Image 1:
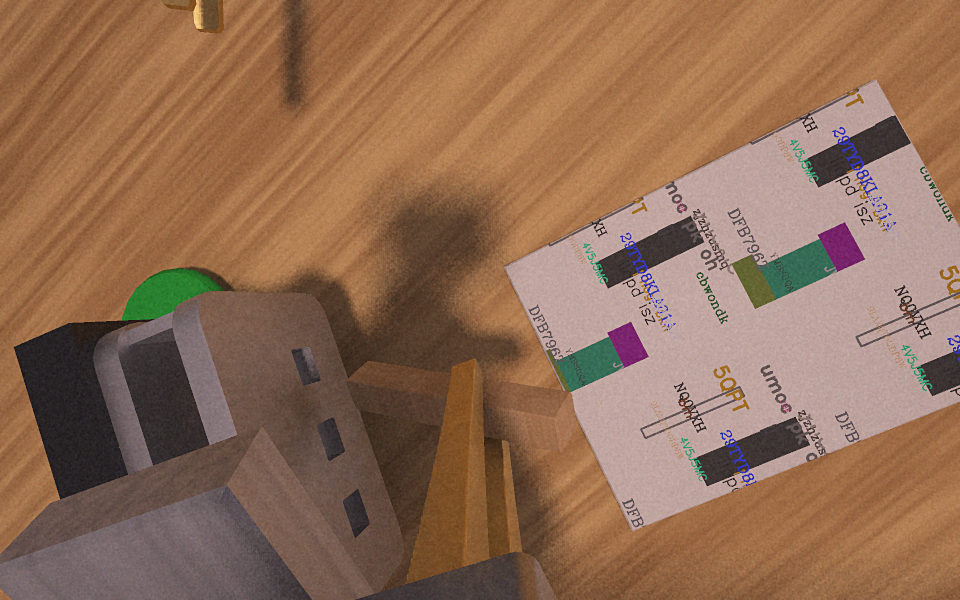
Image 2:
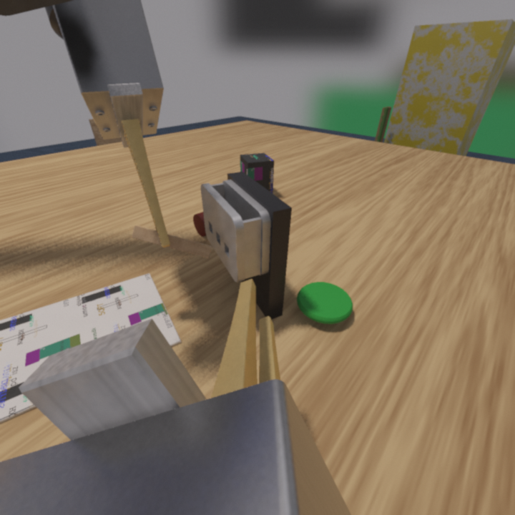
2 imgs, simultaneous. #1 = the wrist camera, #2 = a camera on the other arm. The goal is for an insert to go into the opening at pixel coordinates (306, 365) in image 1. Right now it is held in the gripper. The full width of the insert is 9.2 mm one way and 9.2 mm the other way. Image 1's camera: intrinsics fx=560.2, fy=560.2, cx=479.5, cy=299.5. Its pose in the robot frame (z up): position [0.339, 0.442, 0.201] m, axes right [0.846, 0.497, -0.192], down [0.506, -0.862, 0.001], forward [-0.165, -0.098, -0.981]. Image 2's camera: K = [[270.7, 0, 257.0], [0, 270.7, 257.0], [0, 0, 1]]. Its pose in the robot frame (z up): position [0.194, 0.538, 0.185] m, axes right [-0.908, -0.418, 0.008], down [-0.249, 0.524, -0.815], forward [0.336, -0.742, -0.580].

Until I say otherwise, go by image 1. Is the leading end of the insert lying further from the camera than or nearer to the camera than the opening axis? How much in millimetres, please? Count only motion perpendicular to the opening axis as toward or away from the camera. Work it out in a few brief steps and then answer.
Image 1: tip at [361, 384], opening at [306, 365]
Image 2: tip at [210, 252], opening at [226, 250]
Let g be the gap along the axis, d the offset away from image 1's camera, and s the offset downward in image 1
s ≈ 9.5 mm
In image 1 it looks 11.0 mm out along the axis: 0.88 g + 0.48 d - 0.02 s = 11.0
In image 2 it looks -1.6 mm across the axis (down is positive): 0.84 d - 0.55 s = -1.6
Solving: g = 10.4 mm, d = 4.3 mm
=> Further, 4.3 mm
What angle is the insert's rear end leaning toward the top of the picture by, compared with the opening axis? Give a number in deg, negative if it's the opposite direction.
-22
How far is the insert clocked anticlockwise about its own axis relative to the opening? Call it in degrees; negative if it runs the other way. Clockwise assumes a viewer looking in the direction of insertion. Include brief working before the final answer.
Across its tip, its midline runs from [356, 371] to [365, 397]
Matched to the opening, that would run from [361, 368] to [361, 399]
So it's rolled about 25° anticlockwise
=> 25
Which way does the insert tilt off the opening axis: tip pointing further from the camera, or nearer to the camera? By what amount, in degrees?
Further, 23 degrees
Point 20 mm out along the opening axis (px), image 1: [375, 339]
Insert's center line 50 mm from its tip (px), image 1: [535, 416]
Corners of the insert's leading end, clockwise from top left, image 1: [346, 380], [366, 362], [375, 387], [355, 406]
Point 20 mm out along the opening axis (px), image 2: [201, 256]
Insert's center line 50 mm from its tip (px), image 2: [144, 233]
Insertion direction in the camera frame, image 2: [0.90, -0.25, 0.36]
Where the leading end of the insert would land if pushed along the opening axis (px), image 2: [222, 249]
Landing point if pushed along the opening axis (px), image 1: [326, 397]
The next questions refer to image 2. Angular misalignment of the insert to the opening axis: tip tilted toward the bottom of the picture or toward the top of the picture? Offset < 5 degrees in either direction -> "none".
Down
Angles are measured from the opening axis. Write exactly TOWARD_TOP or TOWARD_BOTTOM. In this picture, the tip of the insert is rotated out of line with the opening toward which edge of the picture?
TOWARD_BOTTOM
